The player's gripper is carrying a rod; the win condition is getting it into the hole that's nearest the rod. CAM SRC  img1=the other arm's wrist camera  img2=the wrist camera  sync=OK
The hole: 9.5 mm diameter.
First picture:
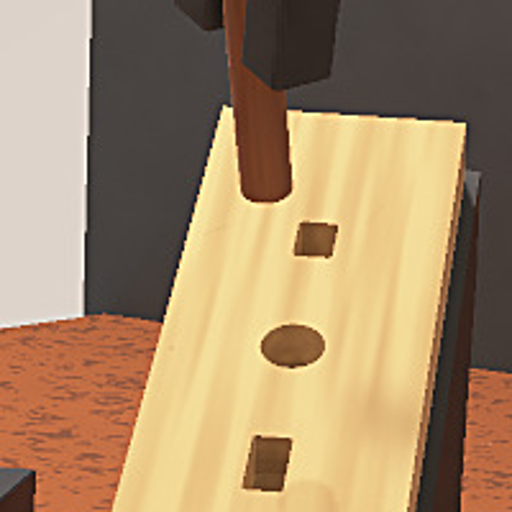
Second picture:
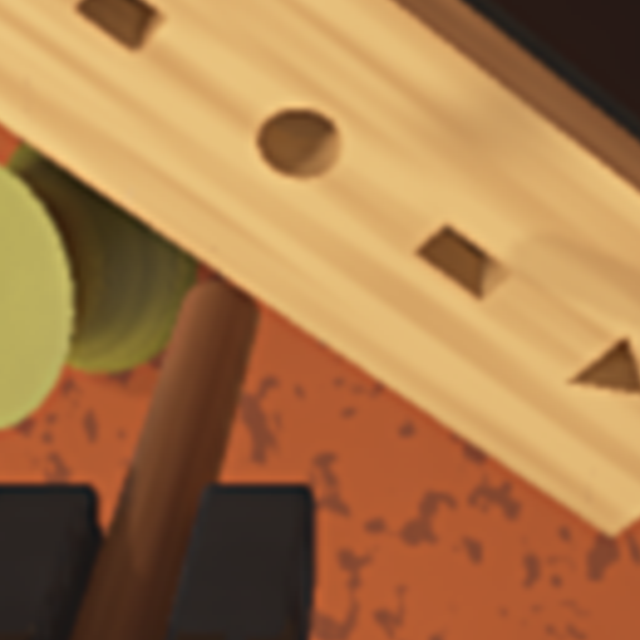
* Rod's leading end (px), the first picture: [266, 188]
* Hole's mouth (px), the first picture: [292, 345]
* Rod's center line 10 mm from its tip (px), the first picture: [261, 127]
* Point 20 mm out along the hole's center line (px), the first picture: [287, 238]
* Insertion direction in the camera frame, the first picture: [0.00, 0.67, 0.74]
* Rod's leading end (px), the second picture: [221, 312]
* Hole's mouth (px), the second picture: [300, 143]
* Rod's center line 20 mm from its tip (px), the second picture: [168, 493]
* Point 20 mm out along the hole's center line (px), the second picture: [279, 268]
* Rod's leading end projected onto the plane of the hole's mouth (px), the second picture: [257, 143]
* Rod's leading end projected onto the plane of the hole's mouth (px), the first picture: [274, 328]
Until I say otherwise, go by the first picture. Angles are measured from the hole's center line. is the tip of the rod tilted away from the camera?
no
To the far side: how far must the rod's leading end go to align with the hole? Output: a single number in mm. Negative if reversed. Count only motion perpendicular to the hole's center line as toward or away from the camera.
-4
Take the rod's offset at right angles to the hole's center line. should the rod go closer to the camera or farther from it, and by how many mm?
closer to the camera, 4 mm
